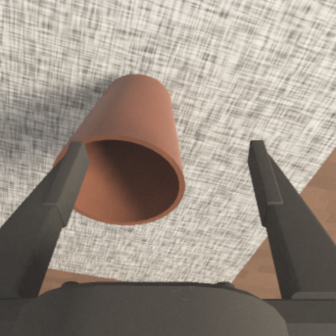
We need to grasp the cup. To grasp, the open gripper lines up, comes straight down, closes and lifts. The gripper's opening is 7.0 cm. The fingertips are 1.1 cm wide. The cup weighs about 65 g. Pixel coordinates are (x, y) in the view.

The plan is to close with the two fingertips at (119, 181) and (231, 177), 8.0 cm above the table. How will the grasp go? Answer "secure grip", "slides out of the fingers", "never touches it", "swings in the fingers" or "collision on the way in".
secure grip
